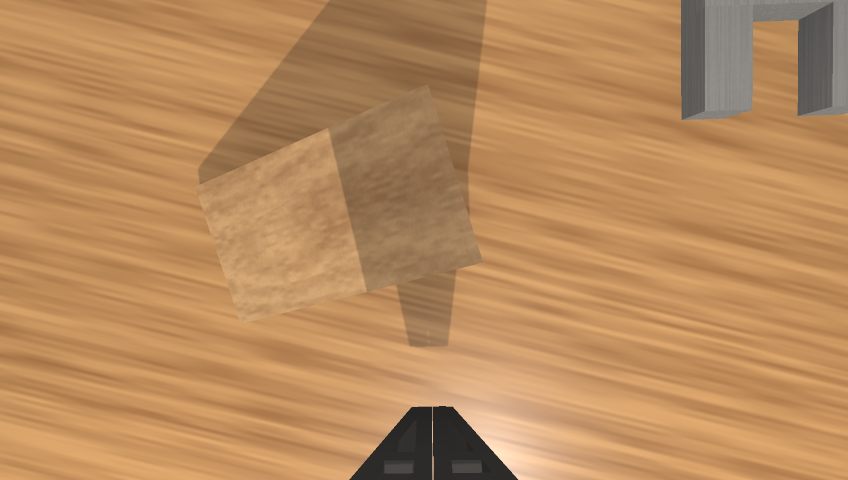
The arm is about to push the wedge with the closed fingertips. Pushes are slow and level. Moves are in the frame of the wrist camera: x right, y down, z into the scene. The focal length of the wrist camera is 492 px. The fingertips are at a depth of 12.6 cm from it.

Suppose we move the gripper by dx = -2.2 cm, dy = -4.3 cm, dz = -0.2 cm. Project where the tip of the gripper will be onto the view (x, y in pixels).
[343, 252]

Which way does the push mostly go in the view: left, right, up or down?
up

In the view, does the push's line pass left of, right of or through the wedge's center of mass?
Left of it

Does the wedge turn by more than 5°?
Yes.
